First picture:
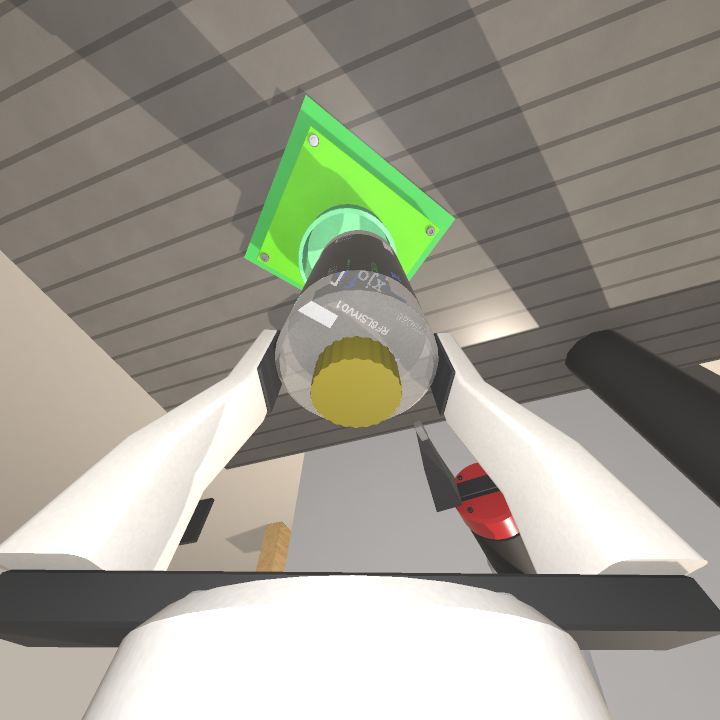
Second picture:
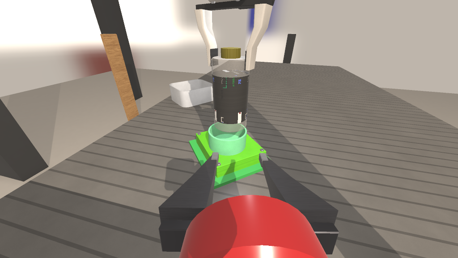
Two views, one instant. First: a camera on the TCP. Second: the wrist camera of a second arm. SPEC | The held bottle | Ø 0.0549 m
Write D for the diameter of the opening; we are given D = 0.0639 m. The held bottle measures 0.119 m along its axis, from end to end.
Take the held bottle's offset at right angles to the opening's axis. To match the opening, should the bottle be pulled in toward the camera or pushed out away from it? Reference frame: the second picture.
Pushed out
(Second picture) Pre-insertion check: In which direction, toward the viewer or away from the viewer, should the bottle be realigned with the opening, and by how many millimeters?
Away from the viewer, 6.0 mm
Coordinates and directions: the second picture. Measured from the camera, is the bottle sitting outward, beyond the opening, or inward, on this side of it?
Inward
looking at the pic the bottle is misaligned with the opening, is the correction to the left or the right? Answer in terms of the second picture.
to the left
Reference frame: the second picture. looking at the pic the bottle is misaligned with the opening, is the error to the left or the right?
to the right
